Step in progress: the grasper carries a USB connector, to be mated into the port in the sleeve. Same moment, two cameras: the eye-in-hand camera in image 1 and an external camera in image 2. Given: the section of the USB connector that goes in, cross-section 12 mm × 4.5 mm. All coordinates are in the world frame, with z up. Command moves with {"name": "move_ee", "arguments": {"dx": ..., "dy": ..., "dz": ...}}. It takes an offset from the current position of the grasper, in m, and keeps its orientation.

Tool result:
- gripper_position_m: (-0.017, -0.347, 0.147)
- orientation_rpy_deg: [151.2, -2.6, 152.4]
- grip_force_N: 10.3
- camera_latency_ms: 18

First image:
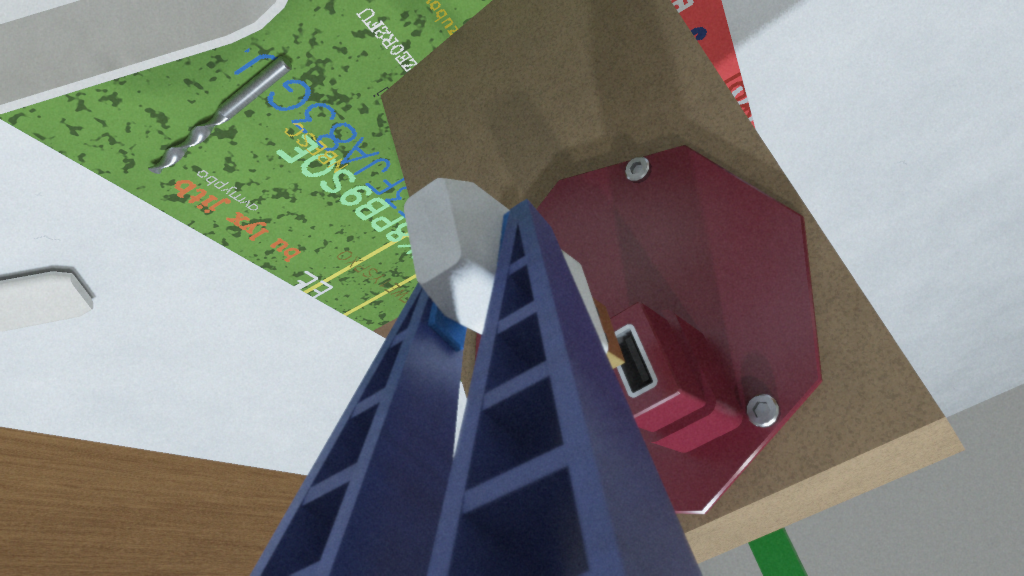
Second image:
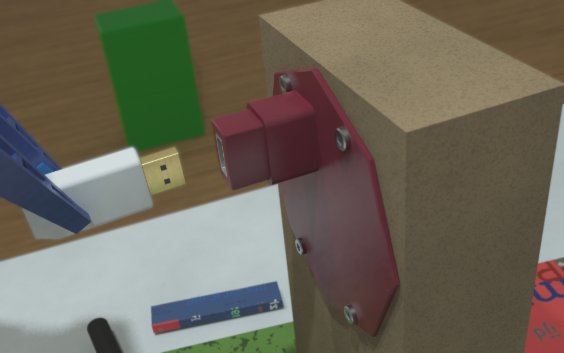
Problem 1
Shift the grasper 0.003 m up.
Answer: {"name": "move_ee", "arguments": {"dx": 0.000, "dy": 0.000, "dz": 0.003}}
